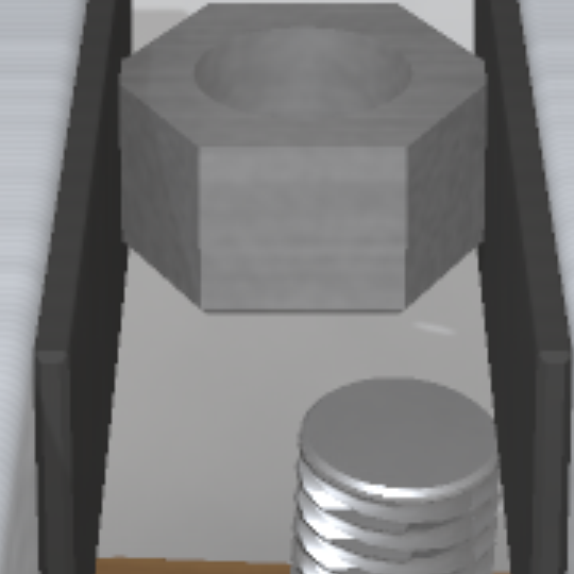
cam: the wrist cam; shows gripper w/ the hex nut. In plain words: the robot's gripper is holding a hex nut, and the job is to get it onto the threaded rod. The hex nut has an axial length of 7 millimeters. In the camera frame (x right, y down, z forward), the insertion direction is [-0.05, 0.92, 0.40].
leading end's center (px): (302, 235)
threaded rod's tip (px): (401, 431)
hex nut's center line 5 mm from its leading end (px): (302, 115)
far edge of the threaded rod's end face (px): (403, 374)
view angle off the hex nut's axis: 62.6°
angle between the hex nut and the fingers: 90.0°
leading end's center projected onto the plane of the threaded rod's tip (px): (294, 383)
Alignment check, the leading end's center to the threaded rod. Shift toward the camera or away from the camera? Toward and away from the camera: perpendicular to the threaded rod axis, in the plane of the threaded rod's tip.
toward
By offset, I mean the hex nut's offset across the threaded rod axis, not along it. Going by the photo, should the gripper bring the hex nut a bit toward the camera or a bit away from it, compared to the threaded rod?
A bit toward the camera, 2.7 mm.
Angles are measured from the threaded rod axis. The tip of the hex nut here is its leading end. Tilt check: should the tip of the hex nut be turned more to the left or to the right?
left
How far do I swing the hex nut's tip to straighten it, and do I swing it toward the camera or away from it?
4.3°, away from the camera
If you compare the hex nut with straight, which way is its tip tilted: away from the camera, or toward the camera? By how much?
Toward the camera, 4.3 degrees
